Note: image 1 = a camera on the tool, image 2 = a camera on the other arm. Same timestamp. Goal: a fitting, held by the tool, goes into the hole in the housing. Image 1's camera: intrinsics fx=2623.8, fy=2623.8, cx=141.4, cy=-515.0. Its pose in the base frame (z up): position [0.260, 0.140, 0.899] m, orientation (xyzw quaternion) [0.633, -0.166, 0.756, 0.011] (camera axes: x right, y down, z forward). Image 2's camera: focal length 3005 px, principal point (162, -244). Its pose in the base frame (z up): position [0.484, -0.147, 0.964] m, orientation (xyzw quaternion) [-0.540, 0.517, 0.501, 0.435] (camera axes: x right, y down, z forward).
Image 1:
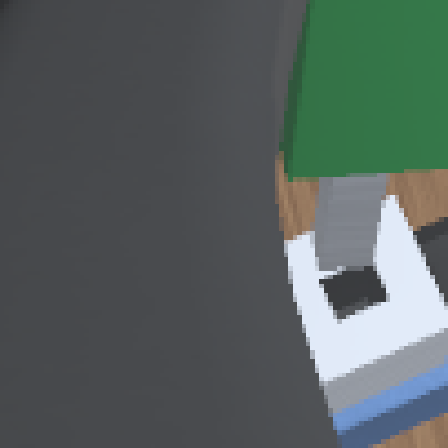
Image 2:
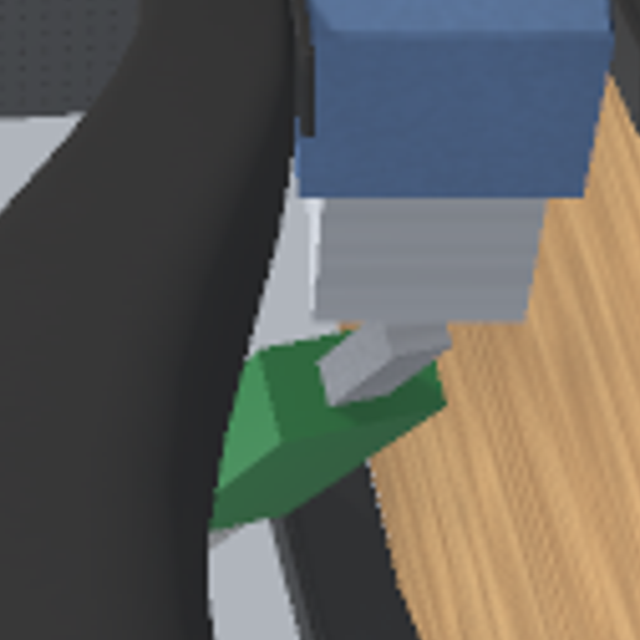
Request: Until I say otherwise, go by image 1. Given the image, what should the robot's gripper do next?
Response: Swing the fitting's rear end 5° left and 19° down in the image, pivoting on its tip. Turn it 16° counterclockwise, as seen from its rear end. Move the fitting 1 mm right. Then slide it straight in.
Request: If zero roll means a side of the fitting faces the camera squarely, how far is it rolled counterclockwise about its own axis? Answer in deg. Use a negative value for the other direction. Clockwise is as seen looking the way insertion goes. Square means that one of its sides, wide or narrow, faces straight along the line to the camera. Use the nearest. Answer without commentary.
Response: 18
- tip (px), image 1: (341, 252)
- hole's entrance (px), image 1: (354, 289)
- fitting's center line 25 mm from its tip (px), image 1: (374, 49)
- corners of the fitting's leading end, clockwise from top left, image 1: (311, 236), (364, 232), (372, 267), (318, 271)
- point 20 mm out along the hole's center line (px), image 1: (359, 228)
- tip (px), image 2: (416, 328)
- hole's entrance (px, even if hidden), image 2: (413, 239)
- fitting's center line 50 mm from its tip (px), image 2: (228, 474)
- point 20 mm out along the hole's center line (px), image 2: (393, 403)
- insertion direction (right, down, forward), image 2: [0.00, -0.64, -0.77]
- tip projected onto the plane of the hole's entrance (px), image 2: (429, 229)
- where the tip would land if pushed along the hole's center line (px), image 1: (339, 286)
